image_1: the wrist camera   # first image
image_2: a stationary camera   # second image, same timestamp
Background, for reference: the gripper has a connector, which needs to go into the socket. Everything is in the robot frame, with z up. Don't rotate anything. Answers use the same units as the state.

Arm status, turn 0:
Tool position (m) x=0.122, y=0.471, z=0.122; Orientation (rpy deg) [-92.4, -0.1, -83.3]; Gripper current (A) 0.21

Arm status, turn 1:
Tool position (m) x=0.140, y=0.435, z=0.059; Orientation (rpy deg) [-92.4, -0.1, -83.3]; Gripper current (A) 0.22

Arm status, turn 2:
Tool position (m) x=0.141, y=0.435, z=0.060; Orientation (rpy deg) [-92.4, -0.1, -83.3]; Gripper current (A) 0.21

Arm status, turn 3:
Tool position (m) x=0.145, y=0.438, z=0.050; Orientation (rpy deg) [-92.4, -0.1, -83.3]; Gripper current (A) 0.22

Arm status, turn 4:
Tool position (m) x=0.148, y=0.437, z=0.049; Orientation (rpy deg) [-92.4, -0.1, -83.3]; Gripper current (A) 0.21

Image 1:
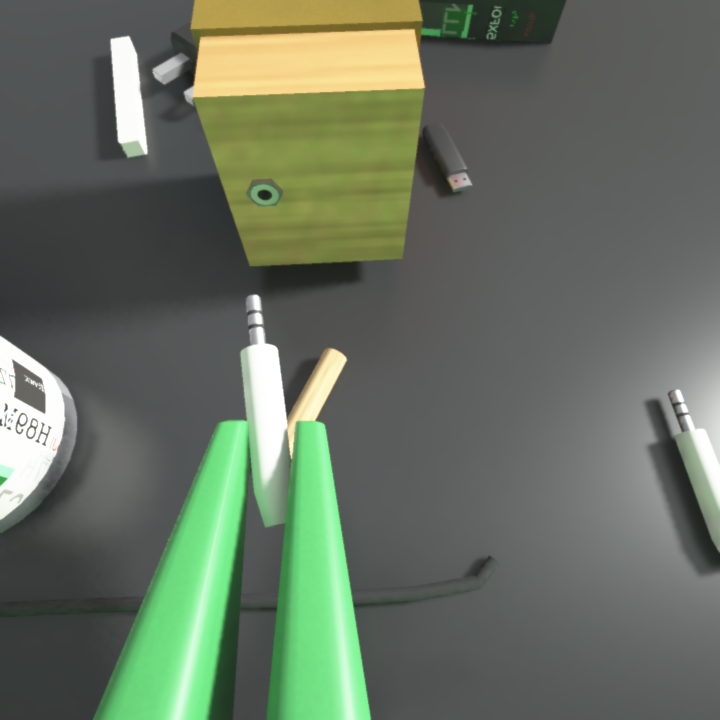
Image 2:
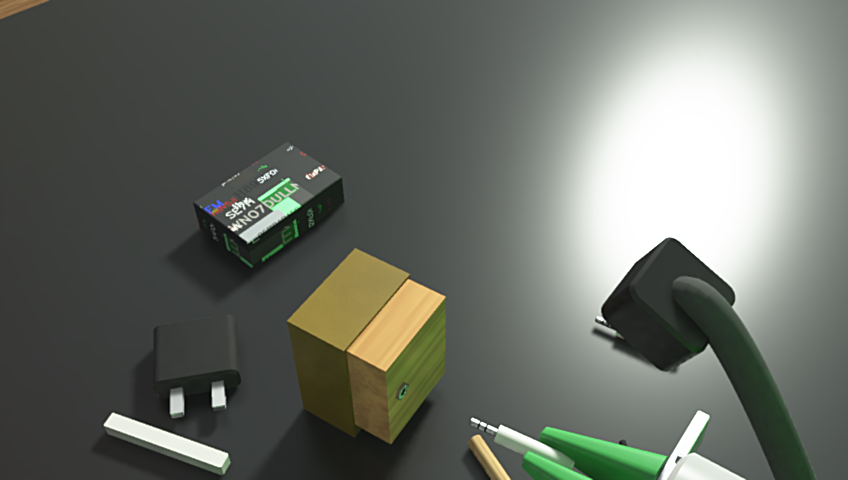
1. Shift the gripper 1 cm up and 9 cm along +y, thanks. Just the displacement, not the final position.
x=0.000, y=0.090, z=0.010
